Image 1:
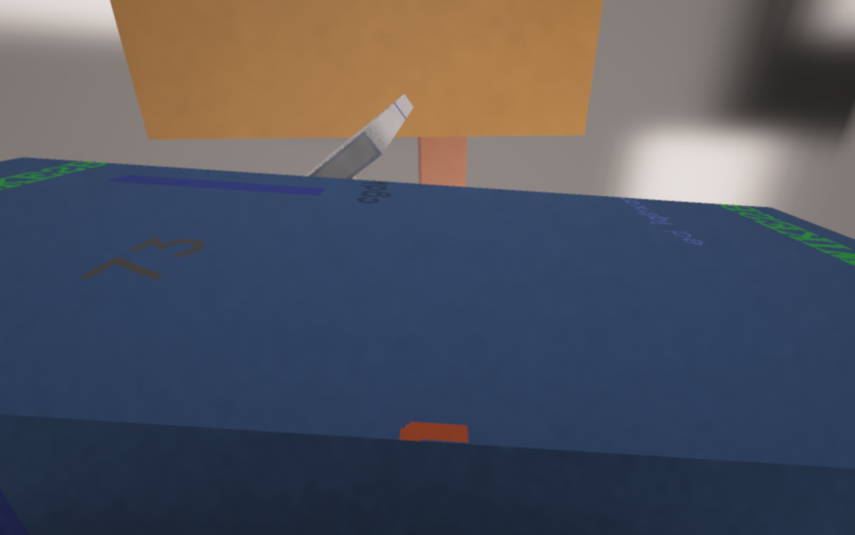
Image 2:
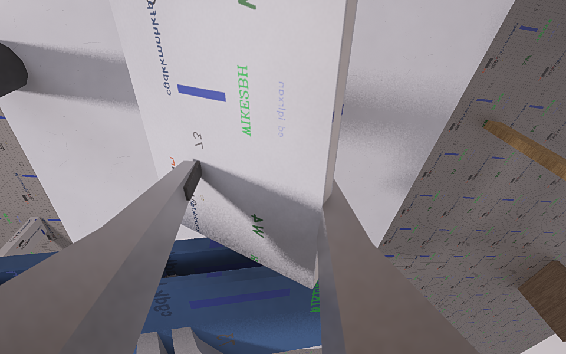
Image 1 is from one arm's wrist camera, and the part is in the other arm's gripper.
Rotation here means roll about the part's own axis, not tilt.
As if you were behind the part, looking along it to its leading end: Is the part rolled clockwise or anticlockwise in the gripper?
Clockwise

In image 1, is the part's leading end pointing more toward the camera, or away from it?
Toward

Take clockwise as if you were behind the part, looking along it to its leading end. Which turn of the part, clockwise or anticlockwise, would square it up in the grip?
Anticlockwise
